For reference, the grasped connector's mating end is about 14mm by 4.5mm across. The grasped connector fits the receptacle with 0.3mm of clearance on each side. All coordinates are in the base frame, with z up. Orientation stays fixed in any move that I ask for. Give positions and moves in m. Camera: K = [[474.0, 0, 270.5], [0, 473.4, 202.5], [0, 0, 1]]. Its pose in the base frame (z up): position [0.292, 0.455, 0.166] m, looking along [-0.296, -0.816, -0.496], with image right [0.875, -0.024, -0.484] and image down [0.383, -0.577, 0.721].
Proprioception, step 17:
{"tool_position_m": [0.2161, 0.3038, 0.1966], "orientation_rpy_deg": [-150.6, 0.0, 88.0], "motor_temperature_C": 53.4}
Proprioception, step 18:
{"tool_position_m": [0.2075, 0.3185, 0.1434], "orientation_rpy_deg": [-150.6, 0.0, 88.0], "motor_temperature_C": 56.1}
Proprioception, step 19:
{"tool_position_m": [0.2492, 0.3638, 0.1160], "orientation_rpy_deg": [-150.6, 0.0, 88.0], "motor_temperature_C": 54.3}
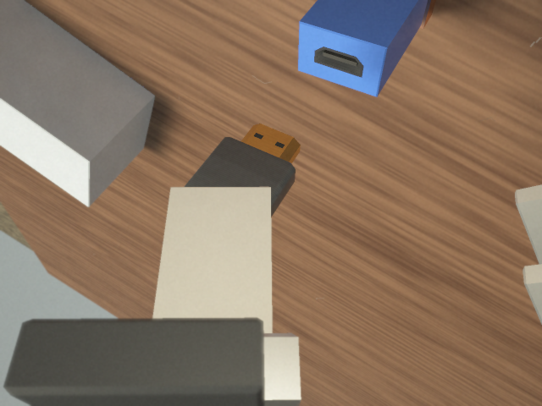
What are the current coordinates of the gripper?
[0.2492, 0.3638, 0.1160]
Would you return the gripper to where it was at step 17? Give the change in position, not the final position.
[-0.0331, -0.0600, 0.0806]
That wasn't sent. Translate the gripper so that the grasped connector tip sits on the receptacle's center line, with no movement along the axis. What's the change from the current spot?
[0.0006, -0.0025, 0.0000]
